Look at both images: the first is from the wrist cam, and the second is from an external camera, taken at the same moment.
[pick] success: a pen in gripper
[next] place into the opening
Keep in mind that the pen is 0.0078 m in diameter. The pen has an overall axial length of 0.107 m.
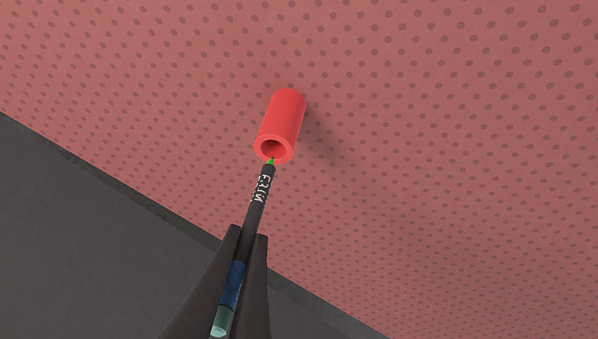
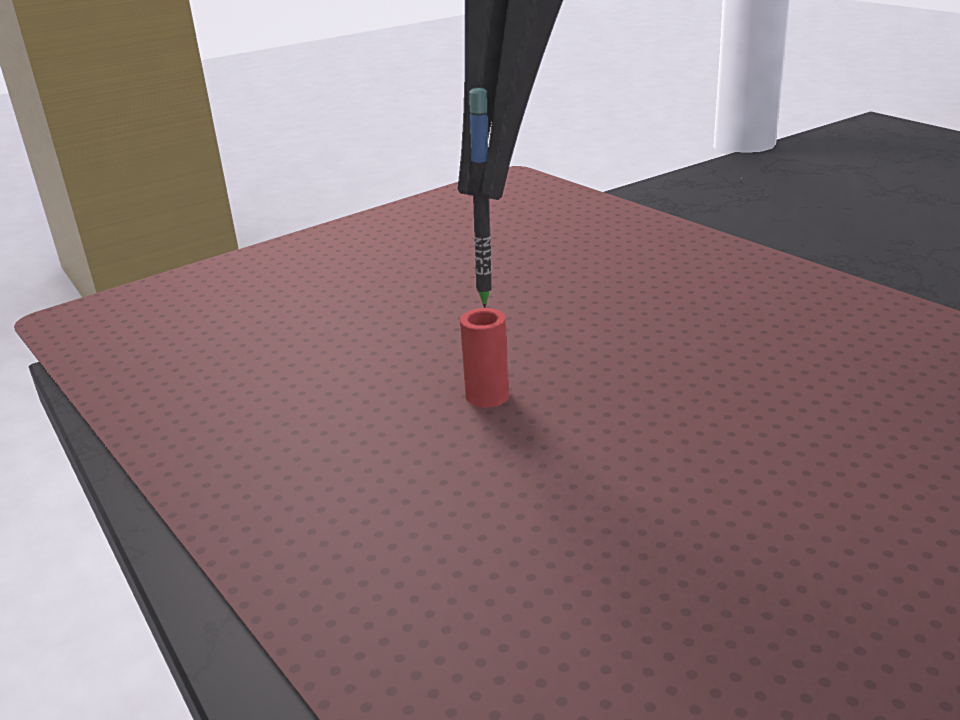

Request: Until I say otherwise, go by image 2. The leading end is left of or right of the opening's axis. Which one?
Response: right

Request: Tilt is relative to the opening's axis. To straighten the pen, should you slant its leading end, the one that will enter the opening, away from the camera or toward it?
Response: away

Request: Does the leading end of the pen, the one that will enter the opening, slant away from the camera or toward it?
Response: toward

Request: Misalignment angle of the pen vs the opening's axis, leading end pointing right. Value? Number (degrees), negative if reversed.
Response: -1

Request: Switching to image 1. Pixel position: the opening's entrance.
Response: (273, 150)

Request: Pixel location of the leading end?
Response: (272, 156)

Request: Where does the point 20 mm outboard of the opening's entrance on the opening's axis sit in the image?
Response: (265, 174)

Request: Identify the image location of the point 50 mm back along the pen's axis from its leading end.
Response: (251, 223)

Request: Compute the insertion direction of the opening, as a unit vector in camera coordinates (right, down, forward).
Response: [0.18, -0.69, 0.70]

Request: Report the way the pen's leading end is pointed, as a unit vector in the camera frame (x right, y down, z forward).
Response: [0.16, -0.66, 0.73]

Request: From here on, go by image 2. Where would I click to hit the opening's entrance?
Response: (482, 318)

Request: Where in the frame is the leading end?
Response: (484, 307)

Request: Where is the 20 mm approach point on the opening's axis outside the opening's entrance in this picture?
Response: (480, 282)

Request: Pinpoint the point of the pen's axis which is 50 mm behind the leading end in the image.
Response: (481, 211)

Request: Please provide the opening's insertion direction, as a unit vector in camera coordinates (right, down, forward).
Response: [0.05, 0.87, 0.50]

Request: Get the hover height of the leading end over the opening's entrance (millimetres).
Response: 5.9 mm

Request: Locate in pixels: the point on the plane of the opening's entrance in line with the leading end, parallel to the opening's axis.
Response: (485, 318)

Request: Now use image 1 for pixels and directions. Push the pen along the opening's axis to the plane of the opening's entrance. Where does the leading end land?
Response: (275, 150)
